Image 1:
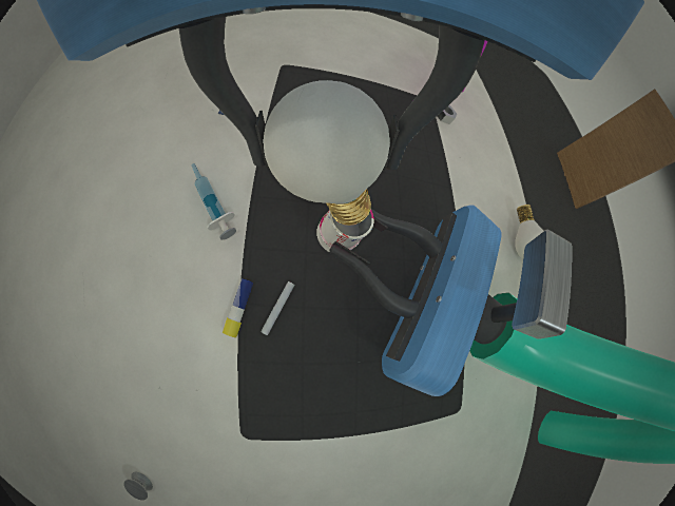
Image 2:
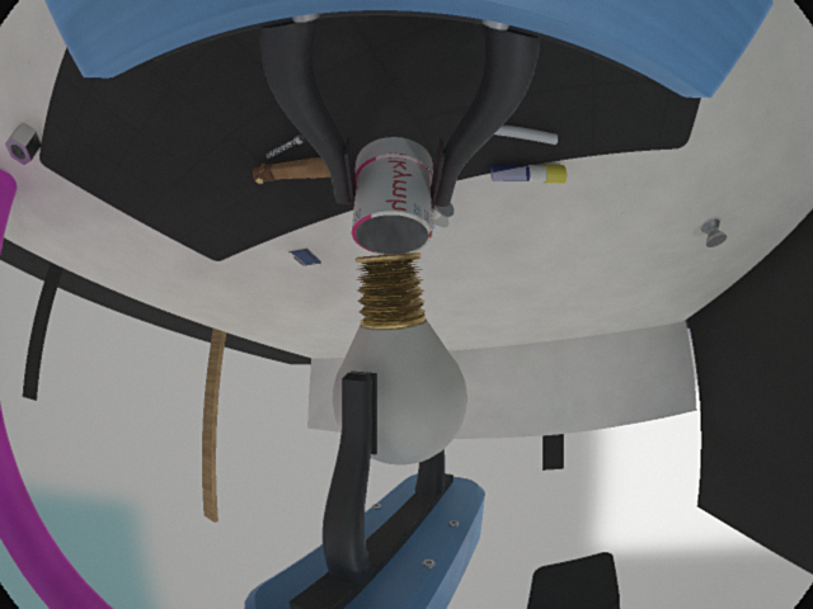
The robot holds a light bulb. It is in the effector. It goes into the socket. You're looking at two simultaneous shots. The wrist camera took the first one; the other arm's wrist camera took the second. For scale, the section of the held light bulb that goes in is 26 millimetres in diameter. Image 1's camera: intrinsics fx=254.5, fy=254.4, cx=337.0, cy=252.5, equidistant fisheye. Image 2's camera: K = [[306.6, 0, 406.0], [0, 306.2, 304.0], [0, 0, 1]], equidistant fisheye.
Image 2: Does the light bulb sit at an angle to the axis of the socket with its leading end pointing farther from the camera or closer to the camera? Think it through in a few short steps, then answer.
If it were straight, the light bulb would be seen about 61° from end-on
It's seen about 90° from end-on
Its back end leans 90 - 61 = 29° farther from the camera, so its leading end points closer to the camera
Answer: closer

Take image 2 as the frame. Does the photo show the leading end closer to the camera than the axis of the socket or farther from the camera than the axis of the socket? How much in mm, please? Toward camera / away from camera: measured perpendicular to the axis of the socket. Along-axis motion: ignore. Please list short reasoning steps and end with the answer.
Image 2: leading end at [387, 254], socket at [391, 236]
Image 1: leading end at [351, 208], socket at [352, 216]
Let g be the gap along the axis, d the offset away from image 2's camera, and s the offset to the right in image 2
s ≈ -1.3 mm
In image 2 it looks 6.9 mm out along the axis: 0.85 g + 0.53 d = 6.9
In image 1 it looks -3.9 mm across the axis (right is positive): -0.99 d + 0.15 s = -3.9
Solving: g = 5.8 mm, d = 3.7 mm
Answer: farther, 3.7 mm
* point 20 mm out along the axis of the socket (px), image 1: [363, 204]
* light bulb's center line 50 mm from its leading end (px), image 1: [331, 154]
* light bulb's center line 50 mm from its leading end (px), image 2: [398, 379]
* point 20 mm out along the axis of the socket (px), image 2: [390, 285]
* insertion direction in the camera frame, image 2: [0.00, -0.94, 0.34]
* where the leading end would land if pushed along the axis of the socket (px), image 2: [388, 241]
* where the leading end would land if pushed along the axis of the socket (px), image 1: [348, 211]

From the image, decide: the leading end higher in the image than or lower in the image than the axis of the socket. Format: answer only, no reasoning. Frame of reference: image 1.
higher

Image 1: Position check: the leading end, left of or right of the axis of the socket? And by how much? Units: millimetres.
left, 2.6 mm

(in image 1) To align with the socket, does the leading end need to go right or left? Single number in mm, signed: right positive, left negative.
2.6
